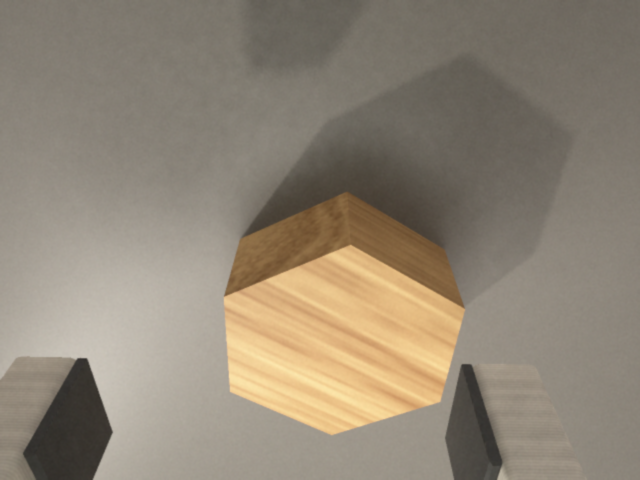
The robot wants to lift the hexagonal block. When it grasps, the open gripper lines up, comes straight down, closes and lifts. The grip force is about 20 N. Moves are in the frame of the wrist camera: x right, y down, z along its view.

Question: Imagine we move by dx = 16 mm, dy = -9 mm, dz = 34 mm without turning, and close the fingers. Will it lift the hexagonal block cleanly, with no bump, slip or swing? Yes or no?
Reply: Yes

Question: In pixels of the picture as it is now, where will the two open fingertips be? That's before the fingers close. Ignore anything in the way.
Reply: [215, 325] and [479, 329]

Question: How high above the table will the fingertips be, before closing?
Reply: 14 mm

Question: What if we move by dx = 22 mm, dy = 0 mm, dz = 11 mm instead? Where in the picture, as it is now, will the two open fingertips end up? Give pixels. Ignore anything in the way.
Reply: [215, 381] and [532, 386]
